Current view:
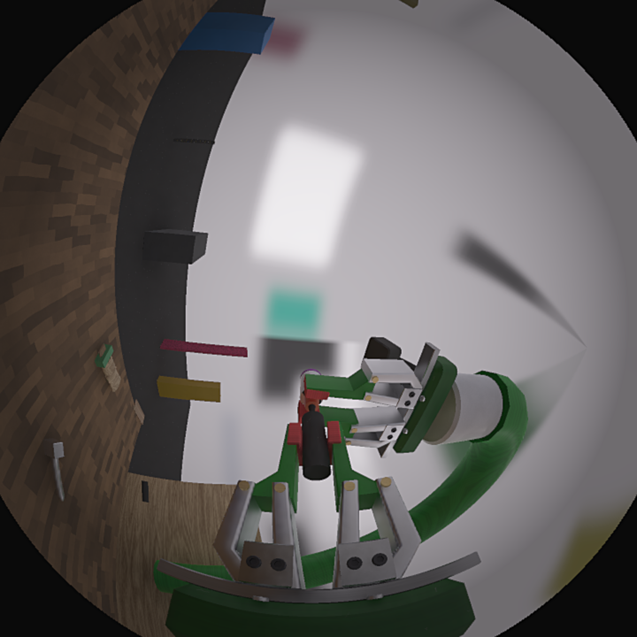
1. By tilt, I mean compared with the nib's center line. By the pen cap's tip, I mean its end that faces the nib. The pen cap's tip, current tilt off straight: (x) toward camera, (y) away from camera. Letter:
y
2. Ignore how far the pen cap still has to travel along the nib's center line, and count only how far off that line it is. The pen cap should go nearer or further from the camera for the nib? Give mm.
Further, 5.4 mm.
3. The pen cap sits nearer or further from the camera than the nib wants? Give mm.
Nearer, 5.4 mm.
